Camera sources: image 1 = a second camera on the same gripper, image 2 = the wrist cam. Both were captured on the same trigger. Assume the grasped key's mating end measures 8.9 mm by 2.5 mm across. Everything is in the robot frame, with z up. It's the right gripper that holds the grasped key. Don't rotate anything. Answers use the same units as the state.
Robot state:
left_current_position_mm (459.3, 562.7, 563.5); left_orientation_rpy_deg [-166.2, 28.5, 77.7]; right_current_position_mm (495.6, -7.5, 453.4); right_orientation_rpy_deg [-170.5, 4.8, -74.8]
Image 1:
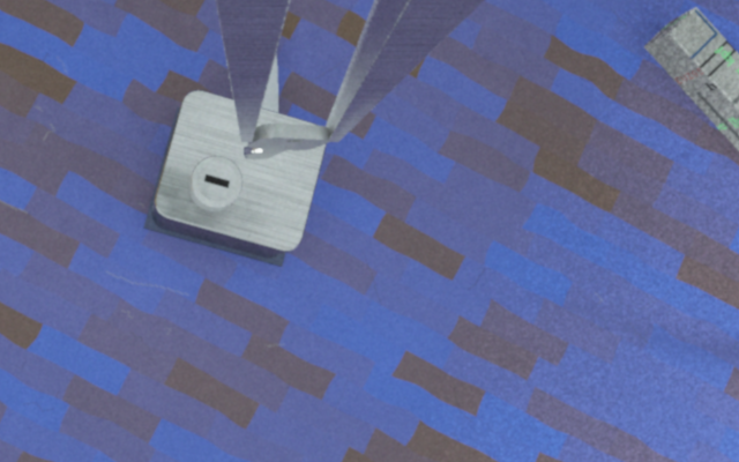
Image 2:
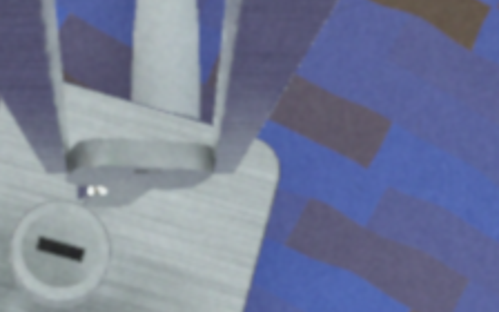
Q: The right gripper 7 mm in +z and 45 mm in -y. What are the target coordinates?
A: (495.6, -52.5, 460.4)

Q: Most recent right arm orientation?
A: [-170.5, 4.8, -74.8]
